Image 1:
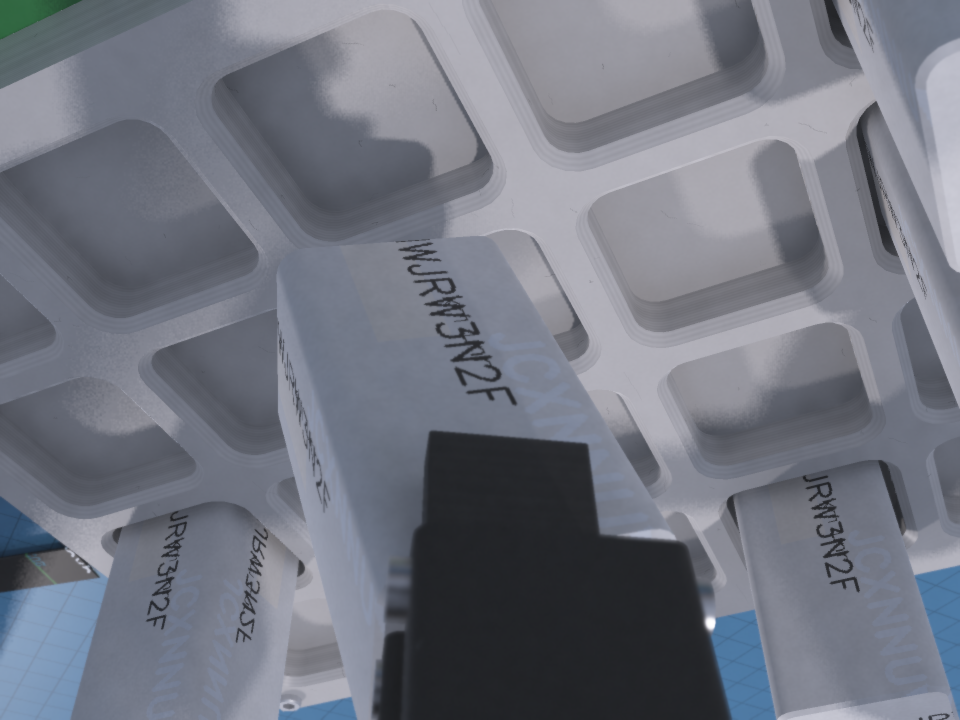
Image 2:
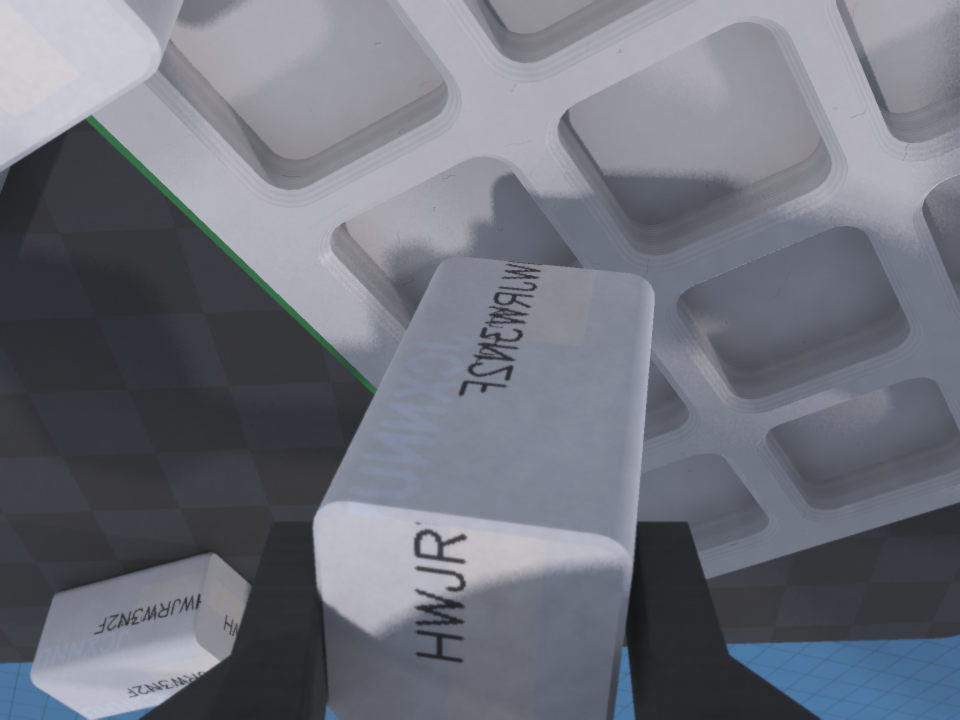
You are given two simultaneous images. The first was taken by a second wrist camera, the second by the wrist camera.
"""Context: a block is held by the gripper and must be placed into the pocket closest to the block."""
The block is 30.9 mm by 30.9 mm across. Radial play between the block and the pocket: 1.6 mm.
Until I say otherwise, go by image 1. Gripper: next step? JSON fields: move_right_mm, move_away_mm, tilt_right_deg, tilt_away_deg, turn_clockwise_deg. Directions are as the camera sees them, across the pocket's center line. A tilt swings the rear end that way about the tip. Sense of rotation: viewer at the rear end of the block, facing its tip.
{"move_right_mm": -7.3, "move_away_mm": -11.9, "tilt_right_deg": -16, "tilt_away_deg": 11, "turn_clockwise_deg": -32}
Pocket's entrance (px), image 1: x=355, y=144
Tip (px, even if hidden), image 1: x=385, y=332
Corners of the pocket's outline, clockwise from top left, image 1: x=193, y=95, x=403, y=5, x=504, y=189, x=315, y=257
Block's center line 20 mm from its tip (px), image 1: x=423, y=422
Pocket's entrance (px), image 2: x=459, y=269
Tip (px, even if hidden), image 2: x=539, y=358
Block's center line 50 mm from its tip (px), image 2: x=479, y=591
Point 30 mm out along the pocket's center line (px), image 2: x=457, y=405
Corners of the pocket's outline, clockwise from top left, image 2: x=315, y=244, x=493, y=153, x=597, y=293, x=431, y=364
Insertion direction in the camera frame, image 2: [0.00, -0.73, 0.68]
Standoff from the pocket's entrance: 27 mm
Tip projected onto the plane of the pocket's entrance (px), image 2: x=533, y=237
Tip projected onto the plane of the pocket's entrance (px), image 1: x=396, y=211
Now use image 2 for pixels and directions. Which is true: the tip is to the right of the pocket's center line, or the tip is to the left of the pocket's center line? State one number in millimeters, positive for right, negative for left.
+12
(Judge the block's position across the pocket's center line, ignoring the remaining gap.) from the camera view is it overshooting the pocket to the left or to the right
to the right
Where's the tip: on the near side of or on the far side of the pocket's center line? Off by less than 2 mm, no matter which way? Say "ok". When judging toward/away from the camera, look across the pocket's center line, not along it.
Near side
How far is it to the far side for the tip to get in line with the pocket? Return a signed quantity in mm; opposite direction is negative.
+7
